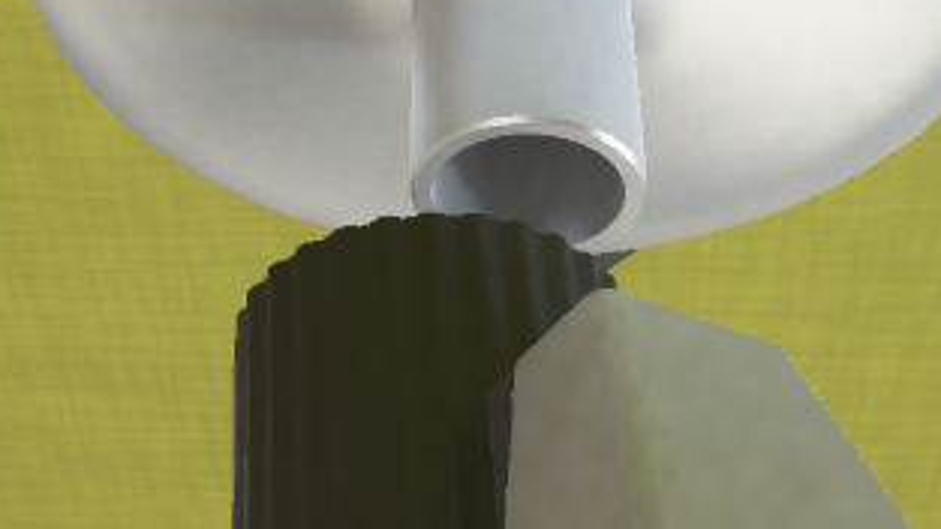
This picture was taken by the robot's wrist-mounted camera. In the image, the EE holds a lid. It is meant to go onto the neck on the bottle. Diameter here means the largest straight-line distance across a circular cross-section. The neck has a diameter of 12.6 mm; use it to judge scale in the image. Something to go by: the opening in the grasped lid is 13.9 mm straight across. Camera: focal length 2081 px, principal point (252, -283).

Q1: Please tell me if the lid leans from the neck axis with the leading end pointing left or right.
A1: Left
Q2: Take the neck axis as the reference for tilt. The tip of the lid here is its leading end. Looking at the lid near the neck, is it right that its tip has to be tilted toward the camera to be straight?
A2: Yes
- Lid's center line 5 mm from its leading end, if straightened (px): (431, 428)
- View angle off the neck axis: 53°
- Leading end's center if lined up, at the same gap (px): (534, 366)
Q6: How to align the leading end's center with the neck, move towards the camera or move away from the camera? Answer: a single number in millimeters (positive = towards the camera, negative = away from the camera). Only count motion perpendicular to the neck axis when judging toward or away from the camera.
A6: -2.5
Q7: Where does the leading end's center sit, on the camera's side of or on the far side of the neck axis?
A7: Camera's side
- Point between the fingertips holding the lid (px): (453, 523)
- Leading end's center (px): (431, 336)
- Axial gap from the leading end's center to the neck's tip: 10.4 mm
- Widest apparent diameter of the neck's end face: 237 px
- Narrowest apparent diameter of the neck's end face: 144 px
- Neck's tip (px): (528, 194)
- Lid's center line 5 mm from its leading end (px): (438, 426)
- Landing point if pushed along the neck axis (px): (432, 164)
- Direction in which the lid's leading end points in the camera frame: [0.00, -0.62, 0.78]
